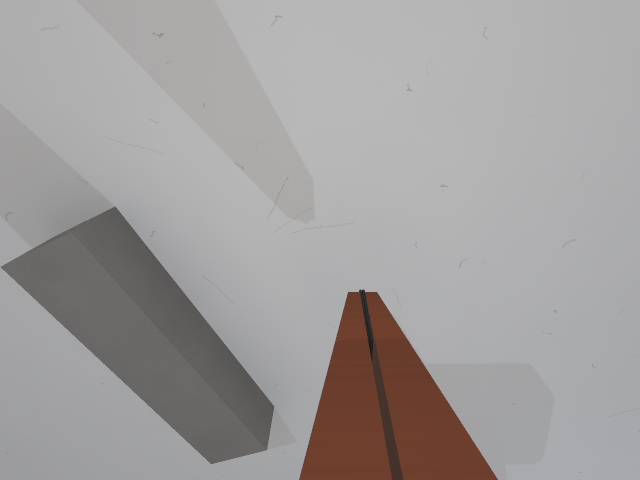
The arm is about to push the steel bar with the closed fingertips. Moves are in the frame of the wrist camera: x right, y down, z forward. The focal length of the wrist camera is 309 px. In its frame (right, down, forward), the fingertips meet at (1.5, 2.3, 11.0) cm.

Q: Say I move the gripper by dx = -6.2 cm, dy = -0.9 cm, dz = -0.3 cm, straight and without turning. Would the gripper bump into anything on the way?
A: No.

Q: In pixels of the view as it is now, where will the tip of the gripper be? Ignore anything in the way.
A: (183, 281)

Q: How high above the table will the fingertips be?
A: 1.8 cm
